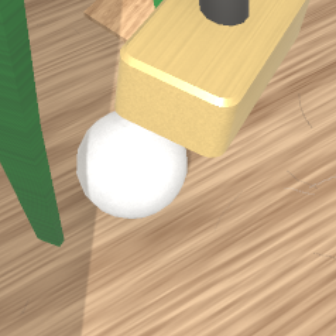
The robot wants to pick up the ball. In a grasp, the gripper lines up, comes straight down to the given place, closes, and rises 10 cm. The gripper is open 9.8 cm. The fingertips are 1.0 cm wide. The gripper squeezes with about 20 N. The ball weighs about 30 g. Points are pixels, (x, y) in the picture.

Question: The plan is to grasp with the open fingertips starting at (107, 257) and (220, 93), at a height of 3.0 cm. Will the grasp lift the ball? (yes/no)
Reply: no
